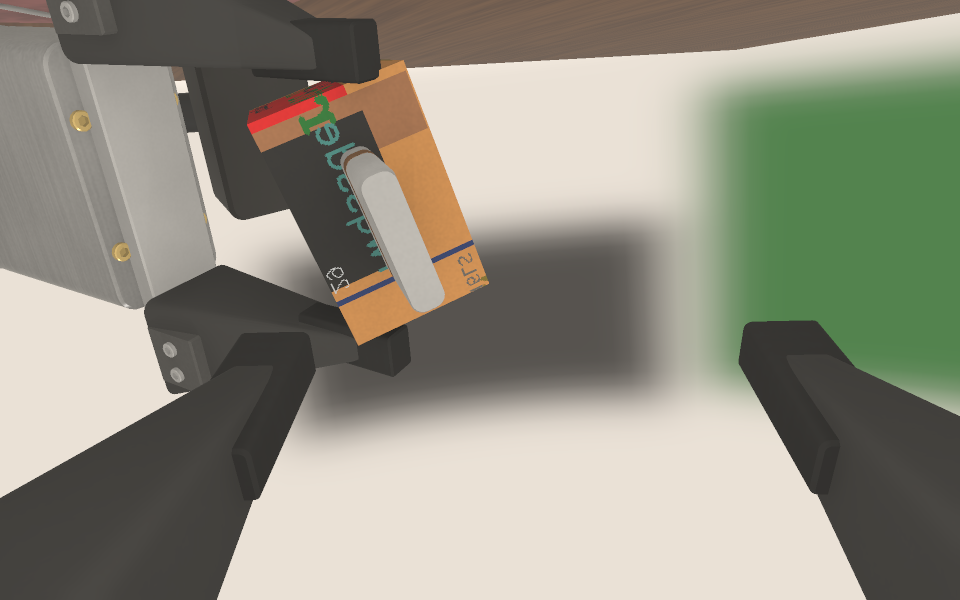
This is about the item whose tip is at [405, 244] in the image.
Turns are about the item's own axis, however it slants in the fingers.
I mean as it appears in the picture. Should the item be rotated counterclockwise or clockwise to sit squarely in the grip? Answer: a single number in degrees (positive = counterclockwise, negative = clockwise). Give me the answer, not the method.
-16

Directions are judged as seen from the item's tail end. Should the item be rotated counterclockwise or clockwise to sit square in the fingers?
counterclockwise
